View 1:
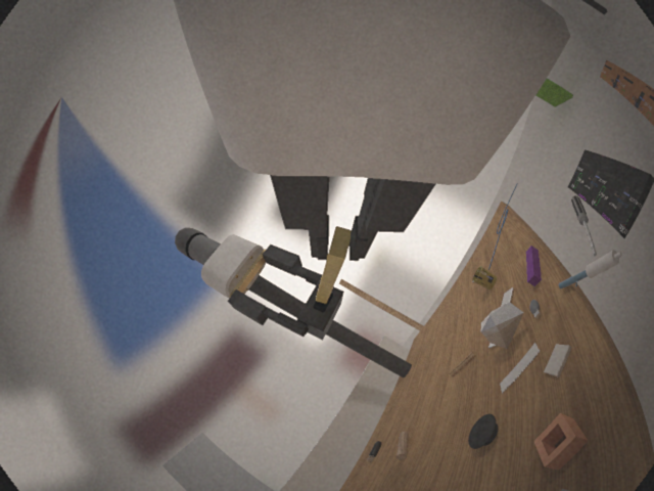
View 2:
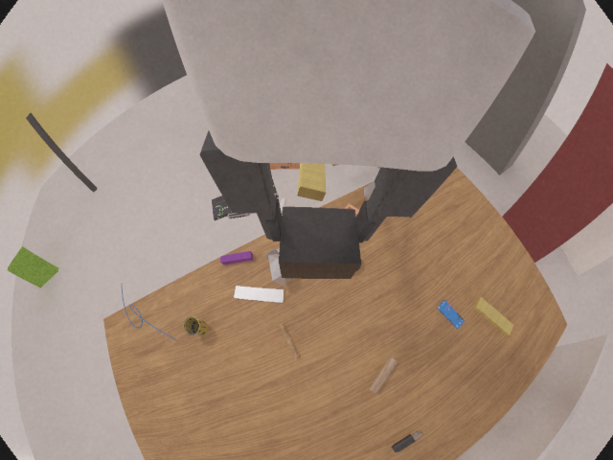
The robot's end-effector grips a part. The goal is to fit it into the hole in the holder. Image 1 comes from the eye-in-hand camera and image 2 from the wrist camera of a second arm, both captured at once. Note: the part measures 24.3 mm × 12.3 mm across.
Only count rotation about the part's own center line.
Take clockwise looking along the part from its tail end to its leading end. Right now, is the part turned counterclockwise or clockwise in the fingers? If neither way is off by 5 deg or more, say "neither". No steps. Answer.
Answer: clockwise
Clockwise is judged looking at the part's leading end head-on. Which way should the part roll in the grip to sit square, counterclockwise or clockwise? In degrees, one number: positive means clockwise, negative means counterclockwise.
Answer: +13
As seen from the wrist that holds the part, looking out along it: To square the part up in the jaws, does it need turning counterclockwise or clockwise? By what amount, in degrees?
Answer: 13 deg counterclockwise
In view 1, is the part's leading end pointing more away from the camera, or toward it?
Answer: away
